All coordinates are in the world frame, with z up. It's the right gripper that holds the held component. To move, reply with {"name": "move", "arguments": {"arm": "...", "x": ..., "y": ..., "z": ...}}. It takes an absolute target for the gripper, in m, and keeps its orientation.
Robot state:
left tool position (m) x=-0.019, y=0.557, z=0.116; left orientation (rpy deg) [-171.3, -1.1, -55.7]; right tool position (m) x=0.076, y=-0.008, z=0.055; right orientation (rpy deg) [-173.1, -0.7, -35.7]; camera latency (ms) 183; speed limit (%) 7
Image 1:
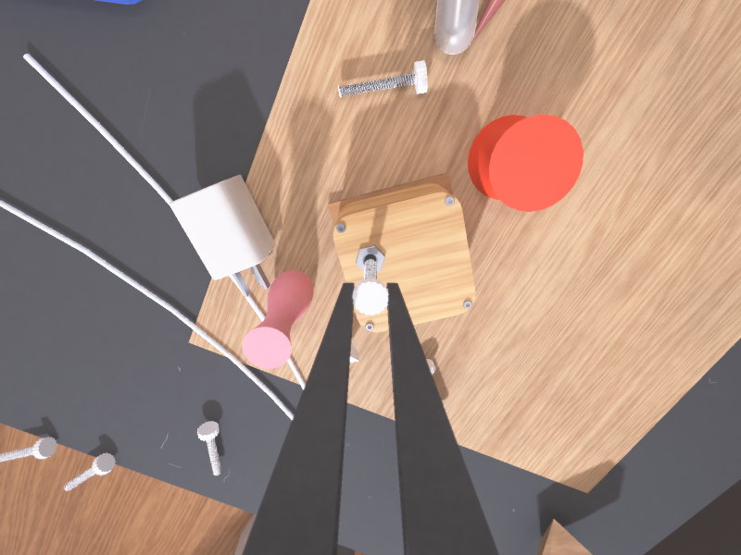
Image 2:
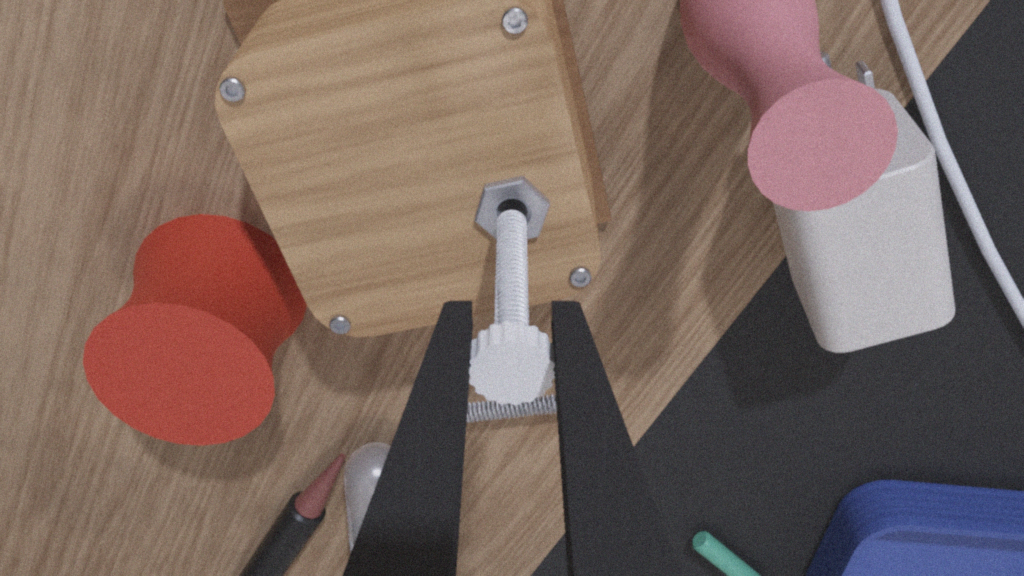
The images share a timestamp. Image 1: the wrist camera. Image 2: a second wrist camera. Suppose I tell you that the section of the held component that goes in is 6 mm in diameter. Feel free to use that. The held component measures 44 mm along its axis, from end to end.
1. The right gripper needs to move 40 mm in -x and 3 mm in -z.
{"name": "move", "arguments": {"arm": "right", "x": 0.036, "y": -0.008, "z": 0.052}}
